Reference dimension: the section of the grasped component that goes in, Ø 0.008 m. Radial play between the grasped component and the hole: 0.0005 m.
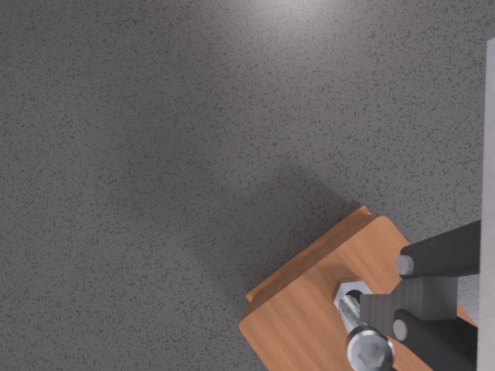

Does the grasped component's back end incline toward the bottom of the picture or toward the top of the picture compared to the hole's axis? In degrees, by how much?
0°
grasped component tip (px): [347, 304]
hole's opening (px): [354, 300]
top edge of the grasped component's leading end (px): [347, 295]
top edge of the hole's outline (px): [354, 289]
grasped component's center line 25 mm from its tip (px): [356, 323]
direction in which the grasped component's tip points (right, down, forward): [0.13, 0.05, 0.99]
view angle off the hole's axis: 15°
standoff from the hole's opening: 6.3 mm
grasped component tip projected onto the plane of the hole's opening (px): [345, 301]
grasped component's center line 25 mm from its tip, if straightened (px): [356, 323]
